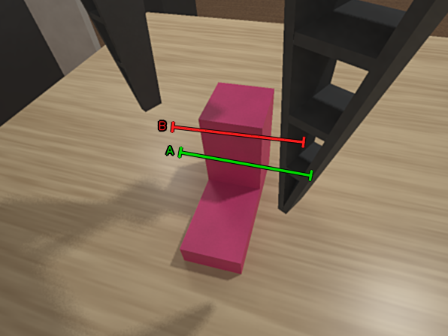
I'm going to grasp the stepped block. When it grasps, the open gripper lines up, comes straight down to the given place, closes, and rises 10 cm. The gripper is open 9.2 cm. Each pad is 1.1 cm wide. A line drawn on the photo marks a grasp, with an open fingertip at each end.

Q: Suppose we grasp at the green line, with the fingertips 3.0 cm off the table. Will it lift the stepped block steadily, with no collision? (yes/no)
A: yes
